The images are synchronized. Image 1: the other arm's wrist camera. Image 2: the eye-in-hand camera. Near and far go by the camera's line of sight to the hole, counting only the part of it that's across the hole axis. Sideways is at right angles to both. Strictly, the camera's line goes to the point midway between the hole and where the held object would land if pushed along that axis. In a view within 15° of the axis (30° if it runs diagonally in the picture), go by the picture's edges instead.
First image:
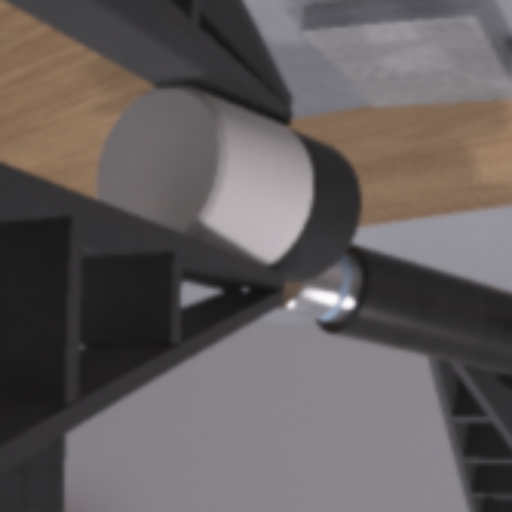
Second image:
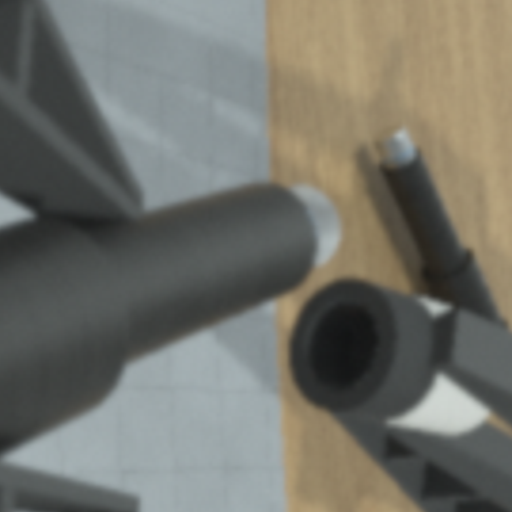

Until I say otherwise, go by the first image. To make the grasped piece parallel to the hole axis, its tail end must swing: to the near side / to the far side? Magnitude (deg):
Far side, 24 degrees
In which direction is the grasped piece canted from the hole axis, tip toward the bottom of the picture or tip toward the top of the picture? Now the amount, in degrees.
Up, 1 degree
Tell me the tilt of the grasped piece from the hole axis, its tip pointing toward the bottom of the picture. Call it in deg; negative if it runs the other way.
-1
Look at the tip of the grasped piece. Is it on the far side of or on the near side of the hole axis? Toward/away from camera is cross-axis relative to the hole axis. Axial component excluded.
Far side
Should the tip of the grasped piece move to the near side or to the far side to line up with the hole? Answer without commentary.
Near side
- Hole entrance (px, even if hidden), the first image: (299, 210)
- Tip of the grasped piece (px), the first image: (286, 274)
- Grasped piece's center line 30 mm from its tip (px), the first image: (465, 321)
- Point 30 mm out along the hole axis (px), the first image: (421, 249)
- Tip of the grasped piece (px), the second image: (303, 226)
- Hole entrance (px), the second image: (340, 344)
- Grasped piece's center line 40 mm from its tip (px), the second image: (64, 312)
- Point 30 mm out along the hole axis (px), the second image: (148, 298)
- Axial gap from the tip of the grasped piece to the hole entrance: 12.8 mm
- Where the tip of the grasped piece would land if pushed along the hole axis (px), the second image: (375, 252)
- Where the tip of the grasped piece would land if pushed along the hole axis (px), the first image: (224, 261)
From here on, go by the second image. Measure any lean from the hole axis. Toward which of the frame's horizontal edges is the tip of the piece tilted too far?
Toward the top edge
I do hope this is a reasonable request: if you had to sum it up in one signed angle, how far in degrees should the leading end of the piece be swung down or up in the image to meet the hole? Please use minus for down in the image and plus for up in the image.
-18°
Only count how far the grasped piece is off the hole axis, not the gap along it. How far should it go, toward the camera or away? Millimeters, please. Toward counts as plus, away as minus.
-0.8 mm
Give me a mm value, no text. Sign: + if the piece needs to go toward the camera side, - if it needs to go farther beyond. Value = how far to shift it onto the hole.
-0.8
